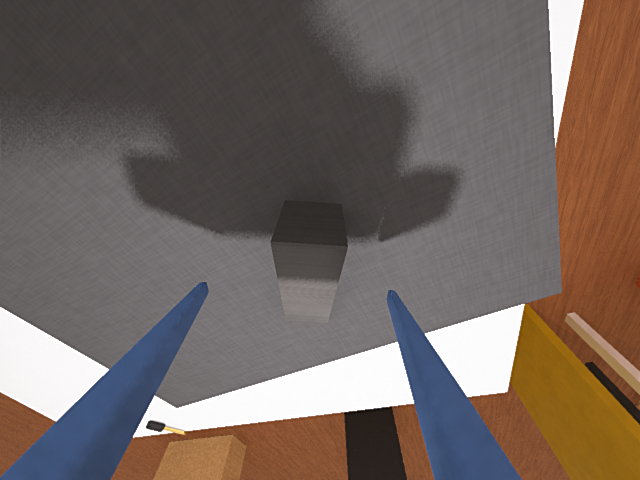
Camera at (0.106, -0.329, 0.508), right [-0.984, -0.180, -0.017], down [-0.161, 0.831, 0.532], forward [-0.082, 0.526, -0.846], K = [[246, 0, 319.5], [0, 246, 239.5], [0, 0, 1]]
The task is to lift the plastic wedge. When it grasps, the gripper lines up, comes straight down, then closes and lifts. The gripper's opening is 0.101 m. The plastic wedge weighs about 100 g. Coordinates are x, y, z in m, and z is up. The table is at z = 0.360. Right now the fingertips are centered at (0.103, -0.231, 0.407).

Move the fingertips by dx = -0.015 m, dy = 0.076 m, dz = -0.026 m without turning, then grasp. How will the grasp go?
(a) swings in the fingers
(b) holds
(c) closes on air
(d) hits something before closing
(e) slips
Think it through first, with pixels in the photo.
Open fingertips: (245, 335) and (368, 340)
Their height above the table: 0.021 m
Way in: clear.
Between the pads: nothing. They close 0.015 m short of it.
Answer: c
